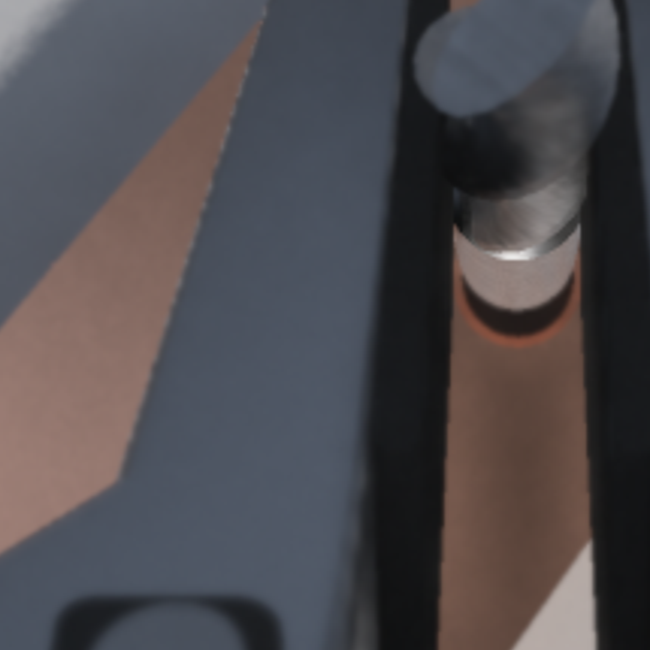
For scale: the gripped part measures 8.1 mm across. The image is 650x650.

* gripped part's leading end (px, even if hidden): [516, 247]
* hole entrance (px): [517, 276]
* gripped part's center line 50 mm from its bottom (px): [516, 122]
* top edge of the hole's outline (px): [517, 217]
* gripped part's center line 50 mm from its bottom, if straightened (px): [510, 145]
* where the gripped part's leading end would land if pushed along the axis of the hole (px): [518, 265]

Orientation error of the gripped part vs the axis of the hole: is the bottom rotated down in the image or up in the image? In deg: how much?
down, 1 degree

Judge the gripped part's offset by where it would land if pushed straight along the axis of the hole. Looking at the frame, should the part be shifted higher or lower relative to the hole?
Lower
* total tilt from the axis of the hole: 1 degree
